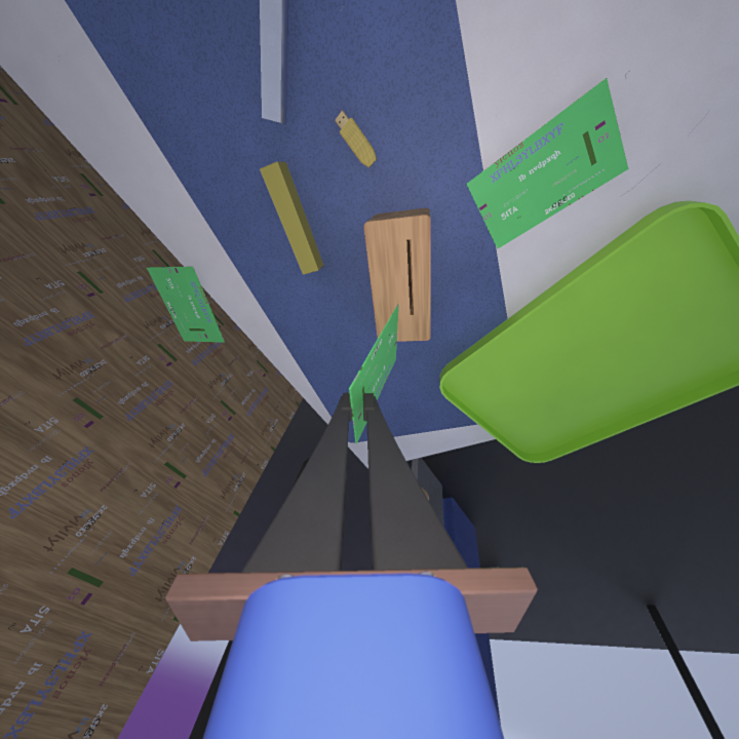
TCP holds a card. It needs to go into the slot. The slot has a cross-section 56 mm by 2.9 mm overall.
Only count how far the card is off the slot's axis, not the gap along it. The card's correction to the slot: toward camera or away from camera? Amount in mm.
Toward camera, 38.4 mm.
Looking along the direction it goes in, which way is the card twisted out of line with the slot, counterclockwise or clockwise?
It's twisted 8° clockwise out of line.
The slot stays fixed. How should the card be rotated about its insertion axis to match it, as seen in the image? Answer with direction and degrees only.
counterclockwise 8 degrees
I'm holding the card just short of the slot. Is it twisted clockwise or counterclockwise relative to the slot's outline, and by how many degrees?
Clockwise, 8 degrees.
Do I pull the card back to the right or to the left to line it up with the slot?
right
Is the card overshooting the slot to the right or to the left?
left
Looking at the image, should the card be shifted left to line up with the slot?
No
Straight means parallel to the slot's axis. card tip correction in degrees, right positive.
-11
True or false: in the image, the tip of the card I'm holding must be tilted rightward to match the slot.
False
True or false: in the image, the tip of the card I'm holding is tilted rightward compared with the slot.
True
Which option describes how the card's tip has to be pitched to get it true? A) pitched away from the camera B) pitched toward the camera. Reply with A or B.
A
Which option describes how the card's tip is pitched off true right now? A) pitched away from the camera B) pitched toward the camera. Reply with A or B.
B
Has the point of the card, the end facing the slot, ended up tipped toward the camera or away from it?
Toward the camera
